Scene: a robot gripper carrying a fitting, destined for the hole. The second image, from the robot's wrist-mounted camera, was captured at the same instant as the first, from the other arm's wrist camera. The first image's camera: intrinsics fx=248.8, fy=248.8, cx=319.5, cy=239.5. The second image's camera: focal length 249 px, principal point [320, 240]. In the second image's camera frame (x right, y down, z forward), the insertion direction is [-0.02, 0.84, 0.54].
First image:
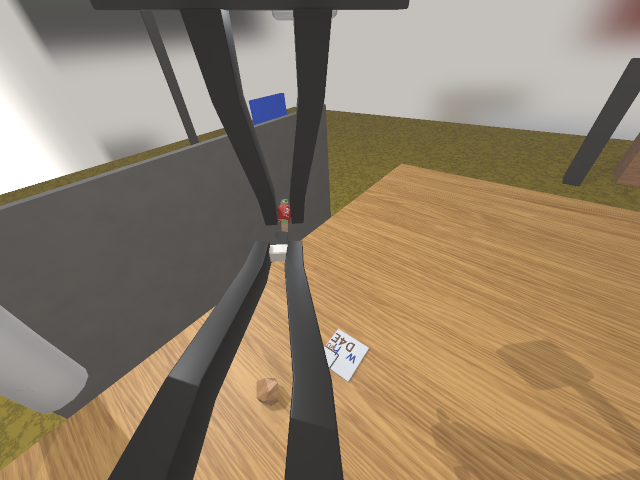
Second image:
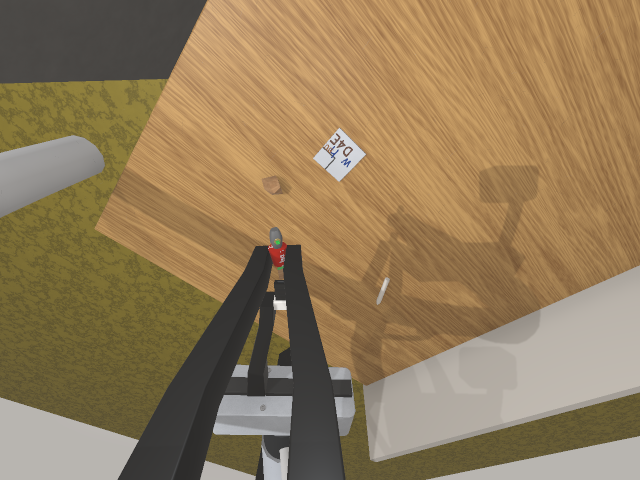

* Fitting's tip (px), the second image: [282, 278]
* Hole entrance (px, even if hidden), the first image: [281, 234]
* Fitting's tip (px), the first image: [284, 232]
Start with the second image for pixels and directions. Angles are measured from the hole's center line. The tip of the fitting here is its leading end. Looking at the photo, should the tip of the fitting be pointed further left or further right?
It should be pointed further left.
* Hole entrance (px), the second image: [280, 282]
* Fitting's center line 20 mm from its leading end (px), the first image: [284, 215]
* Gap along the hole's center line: 3.1 mm
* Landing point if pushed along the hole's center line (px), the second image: [282, 281]
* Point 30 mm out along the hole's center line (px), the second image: [276, 245]
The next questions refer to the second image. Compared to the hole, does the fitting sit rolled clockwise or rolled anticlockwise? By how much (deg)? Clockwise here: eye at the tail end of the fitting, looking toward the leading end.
Unclear from this view: somewhere between 6.0 degrees clockwise and 37.0 degrees anticlockwise. A closer look or another angle would help.
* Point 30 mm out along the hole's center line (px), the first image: [284, 212]
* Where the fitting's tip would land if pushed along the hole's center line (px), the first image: [284, 234]
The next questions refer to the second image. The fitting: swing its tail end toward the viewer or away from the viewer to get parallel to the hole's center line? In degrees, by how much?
3.4 degrees away
